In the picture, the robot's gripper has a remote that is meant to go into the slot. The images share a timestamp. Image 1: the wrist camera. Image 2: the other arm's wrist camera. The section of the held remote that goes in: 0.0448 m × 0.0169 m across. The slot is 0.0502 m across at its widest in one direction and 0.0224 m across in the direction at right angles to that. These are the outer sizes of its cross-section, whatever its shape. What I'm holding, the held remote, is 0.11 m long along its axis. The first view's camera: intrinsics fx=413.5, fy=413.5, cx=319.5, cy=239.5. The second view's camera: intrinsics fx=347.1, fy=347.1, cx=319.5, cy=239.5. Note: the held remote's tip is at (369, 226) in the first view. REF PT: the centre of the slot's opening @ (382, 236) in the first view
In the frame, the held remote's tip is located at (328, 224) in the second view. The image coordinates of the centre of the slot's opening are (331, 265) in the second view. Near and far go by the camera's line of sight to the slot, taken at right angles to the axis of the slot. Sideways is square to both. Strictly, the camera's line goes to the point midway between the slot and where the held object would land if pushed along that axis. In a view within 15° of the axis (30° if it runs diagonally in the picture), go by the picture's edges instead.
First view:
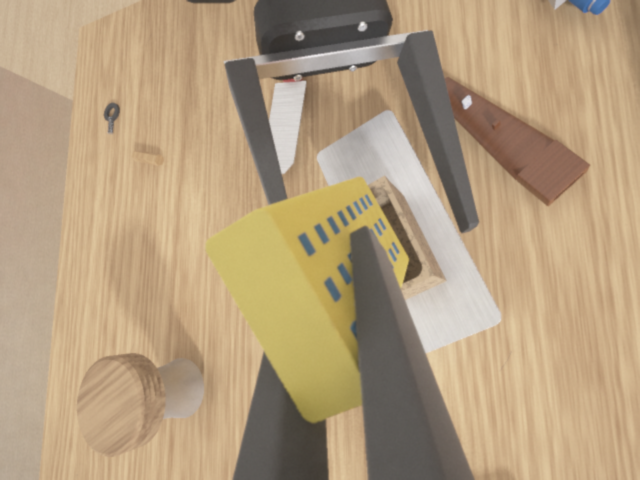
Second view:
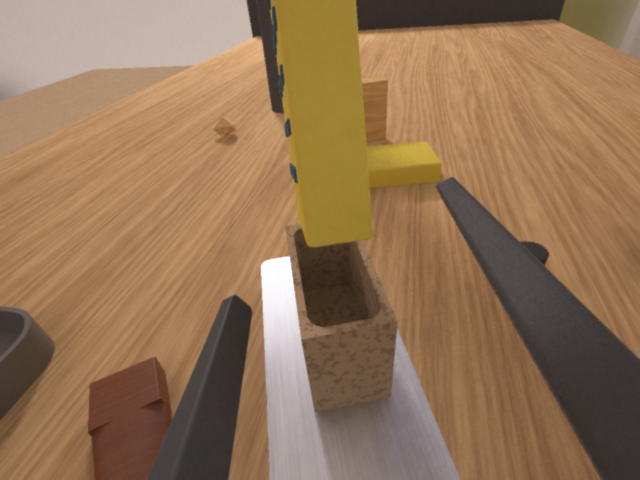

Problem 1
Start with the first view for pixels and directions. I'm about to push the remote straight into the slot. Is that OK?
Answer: Not yet. Swing the remote's tail end 13° up in the image and 18° away from the camera, pivoting on its tip. Then slide it straight in.
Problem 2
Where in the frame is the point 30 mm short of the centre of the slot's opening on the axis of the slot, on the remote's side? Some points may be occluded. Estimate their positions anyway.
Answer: (363, 225)
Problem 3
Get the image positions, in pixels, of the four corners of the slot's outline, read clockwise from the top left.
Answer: (344, 204), (381, 182), (426, 272), (383, 292)
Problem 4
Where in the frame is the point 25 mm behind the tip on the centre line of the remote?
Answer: (360, 237)
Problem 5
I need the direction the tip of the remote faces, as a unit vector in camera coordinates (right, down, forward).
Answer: [0.27, -0.20, 0.94]
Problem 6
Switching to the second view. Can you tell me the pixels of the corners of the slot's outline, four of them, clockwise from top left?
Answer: (292, 228), (347, 220), (385, 316), (309, 329)
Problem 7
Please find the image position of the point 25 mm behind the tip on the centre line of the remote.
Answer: (319, 140)
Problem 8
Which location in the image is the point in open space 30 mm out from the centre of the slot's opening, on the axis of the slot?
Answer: (325, 189)
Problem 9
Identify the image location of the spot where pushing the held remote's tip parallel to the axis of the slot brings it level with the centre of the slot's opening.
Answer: (332, 268)
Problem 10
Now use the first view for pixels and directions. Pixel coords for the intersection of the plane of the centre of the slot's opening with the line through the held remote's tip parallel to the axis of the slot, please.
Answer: (381, 233)
